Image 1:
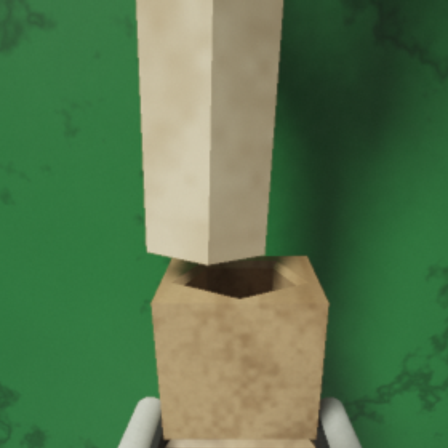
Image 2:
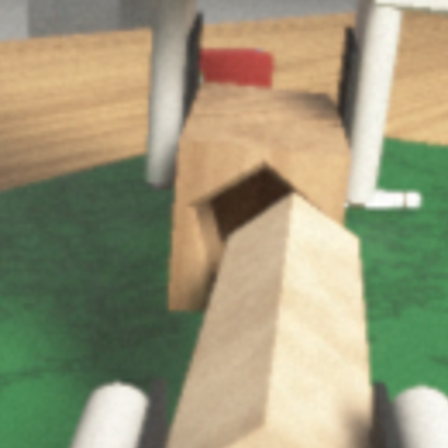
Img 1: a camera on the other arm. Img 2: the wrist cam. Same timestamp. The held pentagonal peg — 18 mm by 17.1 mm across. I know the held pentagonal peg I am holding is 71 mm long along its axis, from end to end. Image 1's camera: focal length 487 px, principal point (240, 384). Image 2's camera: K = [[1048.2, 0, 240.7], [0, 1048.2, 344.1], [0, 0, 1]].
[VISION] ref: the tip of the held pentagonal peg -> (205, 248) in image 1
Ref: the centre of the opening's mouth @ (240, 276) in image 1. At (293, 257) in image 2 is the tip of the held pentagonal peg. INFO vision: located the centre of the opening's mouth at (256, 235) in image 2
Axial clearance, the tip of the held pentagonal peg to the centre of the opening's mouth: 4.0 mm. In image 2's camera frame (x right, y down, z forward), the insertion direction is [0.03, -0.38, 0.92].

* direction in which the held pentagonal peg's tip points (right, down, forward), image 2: [0.08, -0.38, 0.92]
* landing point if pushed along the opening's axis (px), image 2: (292, 249)
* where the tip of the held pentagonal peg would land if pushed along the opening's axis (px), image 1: (206, 273)
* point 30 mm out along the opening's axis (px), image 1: (240, 48)
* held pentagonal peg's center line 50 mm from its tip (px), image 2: (276, 414)

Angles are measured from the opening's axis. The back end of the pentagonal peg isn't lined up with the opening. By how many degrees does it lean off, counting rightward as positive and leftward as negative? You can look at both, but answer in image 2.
-3°

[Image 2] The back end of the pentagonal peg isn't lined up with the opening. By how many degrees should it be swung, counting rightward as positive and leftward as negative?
+3°

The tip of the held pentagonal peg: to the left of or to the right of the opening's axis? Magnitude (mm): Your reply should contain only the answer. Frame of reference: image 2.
right, 5 mm

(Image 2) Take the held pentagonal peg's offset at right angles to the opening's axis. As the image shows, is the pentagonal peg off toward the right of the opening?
Yes
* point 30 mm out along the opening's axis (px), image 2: (253, 308)

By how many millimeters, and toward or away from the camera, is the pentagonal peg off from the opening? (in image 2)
2 mm away from the camera.

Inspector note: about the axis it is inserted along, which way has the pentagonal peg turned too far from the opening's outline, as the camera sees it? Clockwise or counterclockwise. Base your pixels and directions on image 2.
counterclockwise

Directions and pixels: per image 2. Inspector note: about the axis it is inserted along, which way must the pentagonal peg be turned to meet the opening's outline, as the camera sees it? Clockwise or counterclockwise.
clockwise

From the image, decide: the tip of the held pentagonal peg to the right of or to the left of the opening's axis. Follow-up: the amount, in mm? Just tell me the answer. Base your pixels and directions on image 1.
left, 5 mm

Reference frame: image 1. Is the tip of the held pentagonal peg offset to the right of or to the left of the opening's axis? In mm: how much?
left, 5 mm

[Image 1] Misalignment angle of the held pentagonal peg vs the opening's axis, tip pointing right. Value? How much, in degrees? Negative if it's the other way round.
-3

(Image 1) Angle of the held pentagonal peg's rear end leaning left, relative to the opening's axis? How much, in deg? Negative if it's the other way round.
-3
